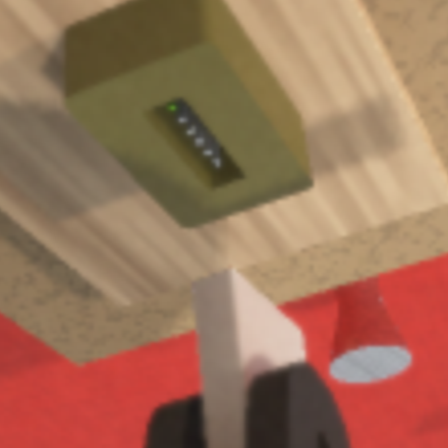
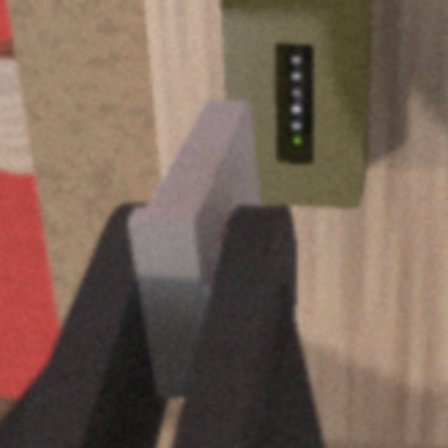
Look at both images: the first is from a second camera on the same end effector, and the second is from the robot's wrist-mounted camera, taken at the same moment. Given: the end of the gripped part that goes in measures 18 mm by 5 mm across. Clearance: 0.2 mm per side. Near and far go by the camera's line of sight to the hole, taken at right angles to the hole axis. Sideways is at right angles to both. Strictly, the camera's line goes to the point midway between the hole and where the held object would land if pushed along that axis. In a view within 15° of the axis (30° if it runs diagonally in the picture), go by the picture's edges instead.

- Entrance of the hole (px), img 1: (196, 146)
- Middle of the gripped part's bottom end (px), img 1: (249, 306)
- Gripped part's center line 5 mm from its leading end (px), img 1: (254, 346)
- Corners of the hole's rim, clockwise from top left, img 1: (140, 112), (182, 96), (247, 177), (208, 190)
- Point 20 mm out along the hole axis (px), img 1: (210, 289)
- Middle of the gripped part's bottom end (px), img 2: (235, 170)
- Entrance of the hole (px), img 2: (294, 105)
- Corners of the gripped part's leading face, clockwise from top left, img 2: (205, 98), (250, 99), (263, 237), (221, 236)
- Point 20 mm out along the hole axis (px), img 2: (268, 180)
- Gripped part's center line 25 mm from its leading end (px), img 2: (176, 310)
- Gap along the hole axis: 22 mm
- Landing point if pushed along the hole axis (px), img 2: (269, 89)
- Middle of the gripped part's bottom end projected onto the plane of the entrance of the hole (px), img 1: (230, 147)
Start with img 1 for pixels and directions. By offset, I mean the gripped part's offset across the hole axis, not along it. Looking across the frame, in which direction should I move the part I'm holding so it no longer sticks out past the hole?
To the left.
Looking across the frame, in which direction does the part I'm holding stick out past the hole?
To the right.
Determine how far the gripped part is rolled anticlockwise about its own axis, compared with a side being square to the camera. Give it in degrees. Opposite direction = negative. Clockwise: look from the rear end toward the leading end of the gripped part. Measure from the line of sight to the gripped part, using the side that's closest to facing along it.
+23
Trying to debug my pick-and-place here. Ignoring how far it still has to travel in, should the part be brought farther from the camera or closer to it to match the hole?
Closer
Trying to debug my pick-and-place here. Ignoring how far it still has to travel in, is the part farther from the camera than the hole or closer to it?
Farther
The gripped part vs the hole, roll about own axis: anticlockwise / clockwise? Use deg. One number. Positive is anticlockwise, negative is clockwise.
+3
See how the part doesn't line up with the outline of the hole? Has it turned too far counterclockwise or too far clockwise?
counterclockwise
